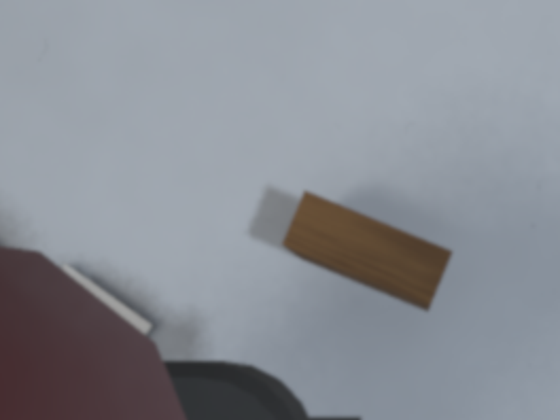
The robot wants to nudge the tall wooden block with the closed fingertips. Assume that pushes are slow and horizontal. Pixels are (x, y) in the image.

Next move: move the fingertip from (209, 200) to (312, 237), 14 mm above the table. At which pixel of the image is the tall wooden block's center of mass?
(370, 255)

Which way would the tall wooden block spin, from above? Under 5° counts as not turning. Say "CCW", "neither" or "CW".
neither
